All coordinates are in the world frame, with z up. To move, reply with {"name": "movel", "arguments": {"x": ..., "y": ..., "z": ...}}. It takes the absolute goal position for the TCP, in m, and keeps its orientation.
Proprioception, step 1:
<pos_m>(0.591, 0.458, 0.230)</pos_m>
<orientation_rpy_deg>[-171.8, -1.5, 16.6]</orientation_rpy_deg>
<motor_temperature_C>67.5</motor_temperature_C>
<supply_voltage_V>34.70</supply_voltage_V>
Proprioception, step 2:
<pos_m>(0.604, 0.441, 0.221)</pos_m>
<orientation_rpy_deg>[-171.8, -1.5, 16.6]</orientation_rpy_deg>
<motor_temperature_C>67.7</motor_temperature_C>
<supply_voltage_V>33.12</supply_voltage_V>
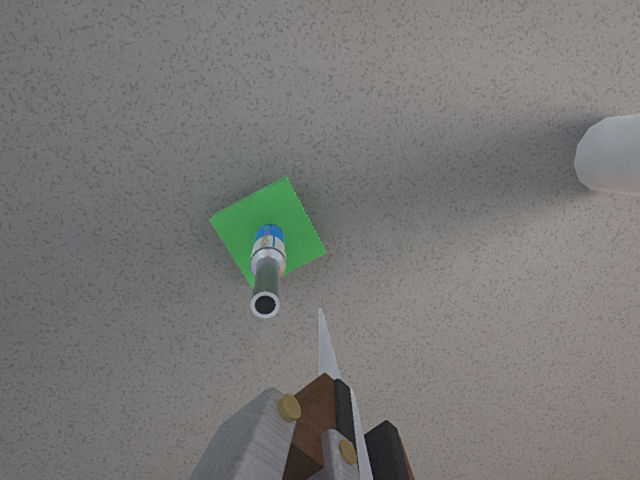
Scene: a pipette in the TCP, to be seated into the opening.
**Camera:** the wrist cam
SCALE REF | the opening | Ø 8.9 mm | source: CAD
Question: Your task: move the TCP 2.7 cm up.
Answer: {"name": "movel", "arguments": {"x": 0.604, "y": 0.441, "z": 0.248}}
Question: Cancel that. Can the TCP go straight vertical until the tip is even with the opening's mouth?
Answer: {"name": "movel", "arguments": {"x": 0.604, "y": 0.441, "z": 0.213}}
